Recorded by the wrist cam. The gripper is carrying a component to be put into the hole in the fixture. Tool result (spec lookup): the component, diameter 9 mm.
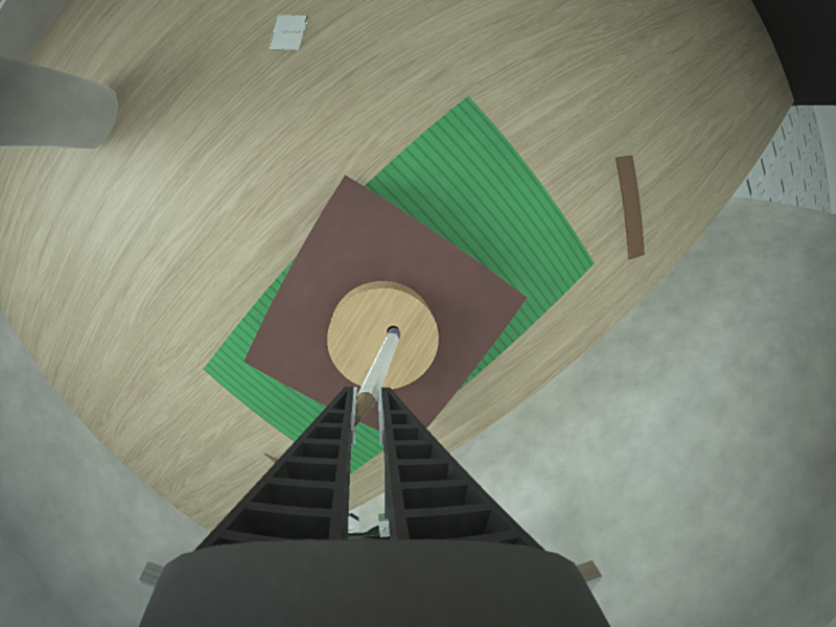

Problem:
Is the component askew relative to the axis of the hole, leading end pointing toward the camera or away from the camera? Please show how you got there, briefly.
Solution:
Leading end at [394, 333]
50 mm back along its center line: [382, 361]
If it were straight, that would be at [400, 369]
The difference has a component of 10.0 px toward the camera
At about 1.61 px/mm, that's 10.0 / 1.61 = 6.2 mm
Its tail end leans asin(6.2 / 50) = 7° that way, so its leading end points away from the camera
Answer: Away
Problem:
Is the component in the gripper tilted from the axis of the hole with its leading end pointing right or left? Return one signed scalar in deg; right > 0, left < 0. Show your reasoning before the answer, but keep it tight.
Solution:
Leading end at [394, 333]
50 mm back along its center line: [382, 361]
If it were straight, that would be at [400, 369]
The difference has a component of 16.1 px left
At about 1.84 px/mm, that's 16.1 / 1.84 = 8.8 mm
Its tail end leans asin(8.8 / 50) = 10° that way, so its leading end points right
Answer: 10
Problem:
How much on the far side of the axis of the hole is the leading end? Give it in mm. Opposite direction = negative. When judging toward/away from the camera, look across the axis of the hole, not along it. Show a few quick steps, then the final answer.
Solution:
Leading end at [394, 333], hole at [393, 331]
Gap along the axis ≈ 21.4 mm
Pushed straight in, it lands at [392, 322]
Its miss has a component of 8.6 px toward the camera
Scale that way ≈ 1.24 px/mm
Offset = 8.6 / 1.24 = 6.9 mm
Answer: -6.9
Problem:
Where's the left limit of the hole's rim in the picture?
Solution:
[386, 332]
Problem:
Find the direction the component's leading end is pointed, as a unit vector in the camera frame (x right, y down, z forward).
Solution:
[0.09, -0.21, 0.97]
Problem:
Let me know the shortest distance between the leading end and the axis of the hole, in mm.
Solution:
7.0 mm
